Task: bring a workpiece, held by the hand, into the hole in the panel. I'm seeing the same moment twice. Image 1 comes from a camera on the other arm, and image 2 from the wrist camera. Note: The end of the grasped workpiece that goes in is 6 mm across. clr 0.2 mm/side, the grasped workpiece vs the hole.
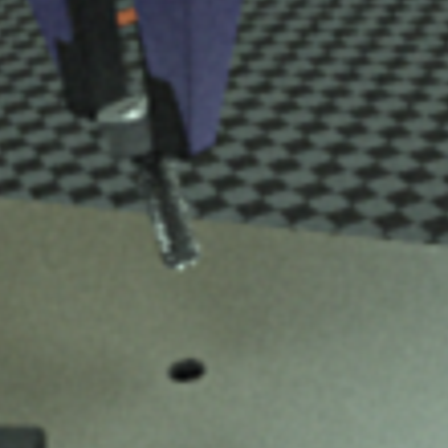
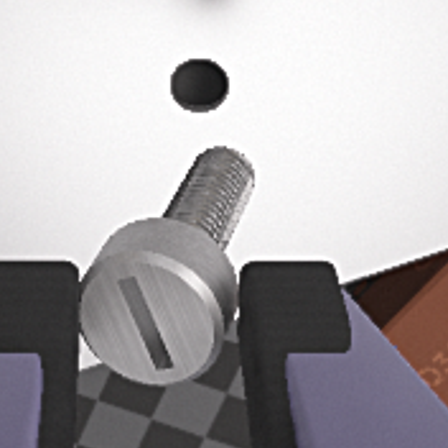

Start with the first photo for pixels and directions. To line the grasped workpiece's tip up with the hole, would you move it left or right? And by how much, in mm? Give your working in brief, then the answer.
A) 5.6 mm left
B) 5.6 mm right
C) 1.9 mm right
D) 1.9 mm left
Tip at [182, 261], hole at [186, 370]
Gap along the axis ≈ 20.9 mm
Pushed straight in, it lands at [199, 373]
Its miss has a component of 12.2 px right
Scale that way ≈ 6.3 px/mm
Offset = 12.2 / 6.3 = 1.9 mm
Answer: D
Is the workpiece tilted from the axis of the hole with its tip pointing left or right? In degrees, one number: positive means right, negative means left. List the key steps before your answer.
Tip at [182, 261]
20 mm back along its center line: [143, 136]
If it were straight, that would be at [164, 140]
The difference has a component of 20.1 px left
At about 7.03 px/mm, that's 20.1 / 7.03 = 2.9 mm
Its back end leans asin(2.9 / 20) = 8° that way, so its tip points right
Answer: 8
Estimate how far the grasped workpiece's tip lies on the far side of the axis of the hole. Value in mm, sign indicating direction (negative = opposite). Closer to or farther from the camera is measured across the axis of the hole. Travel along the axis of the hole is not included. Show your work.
The first photo: tip at [182, 261], hole at [186, 370]
The second photo: tip at [224, 174], hole at [199, 85]
Let g be the gap along the axis, d the offset away from the first photo's camera, and s the offset to the right in the first photo
s ≈ 1.9 mm
In the first photo it looks 16.2 mm out along the axis: 0.81 g + 0.58 d = 16.2
In the second photo it looks 7.8 mm out along the axis: 0.4 g - 0.57 d - 0.72 s = 7.8
Solving: g = 21.0 mm, d = -1.4 mm
Answer: -1.4
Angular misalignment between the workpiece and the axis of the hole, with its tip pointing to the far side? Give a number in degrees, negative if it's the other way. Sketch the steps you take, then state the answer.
If it were straight, the workpiece would be seen about 59° from end-on
It's seen about 71° from end-on
Its back end leans 71 - 59 = 12° to the far side, so its tip points to the near side
Answer: -12
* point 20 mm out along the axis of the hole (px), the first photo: [170, 263]
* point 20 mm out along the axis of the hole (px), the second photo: [198, 175]
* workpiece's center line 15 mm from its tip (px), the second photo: [180, 257]
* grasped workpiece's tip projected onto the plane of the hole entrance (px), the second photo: [222, 80]
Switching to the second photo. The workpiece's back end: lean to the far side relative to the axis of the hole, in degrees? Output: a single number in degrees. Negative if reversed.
-1
